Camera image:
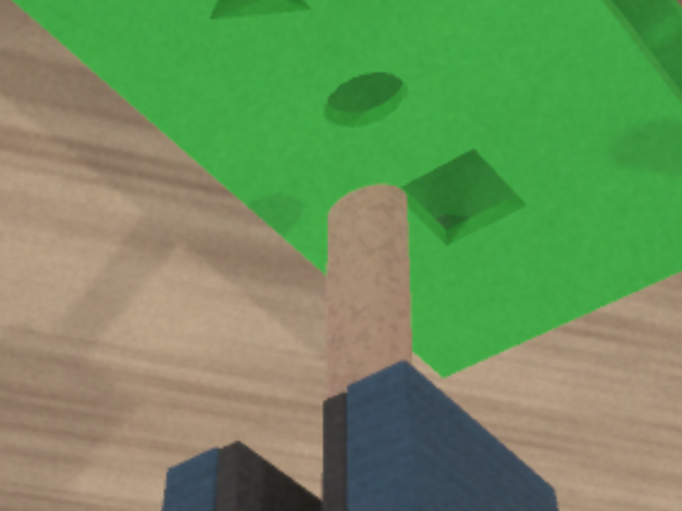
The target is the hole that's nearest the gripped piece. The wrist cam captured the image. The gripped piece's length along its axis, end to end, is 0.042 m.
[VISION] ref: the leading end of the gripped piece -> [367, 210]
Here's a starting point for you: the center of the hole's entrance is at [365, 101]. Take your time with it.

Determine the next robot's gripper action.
It's lined up and straight, so guide it straight in.

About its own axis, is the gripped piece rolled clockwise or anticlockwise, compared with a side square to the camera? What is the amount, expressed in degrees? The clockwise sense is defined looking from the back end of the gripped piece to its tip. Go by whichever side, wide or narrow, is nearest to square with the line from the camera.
36° anticlockwise

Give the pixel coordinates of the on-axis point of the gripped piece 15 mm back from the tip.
[368, 325]

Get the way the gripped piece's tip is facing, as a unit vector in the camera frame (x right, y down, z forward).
[-0.01, -0.80, 0.60]

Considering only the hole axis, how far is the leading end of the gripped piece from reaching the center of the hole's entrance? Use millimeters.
15.6 mm

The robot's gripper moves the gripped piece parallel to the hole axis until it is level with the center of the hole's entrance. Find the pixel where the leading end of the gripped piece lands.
[365, 102]

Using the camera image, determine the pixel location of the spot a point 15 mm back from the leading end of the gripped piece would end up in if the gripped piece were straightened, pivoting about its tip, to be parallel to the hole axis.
[368, 325]
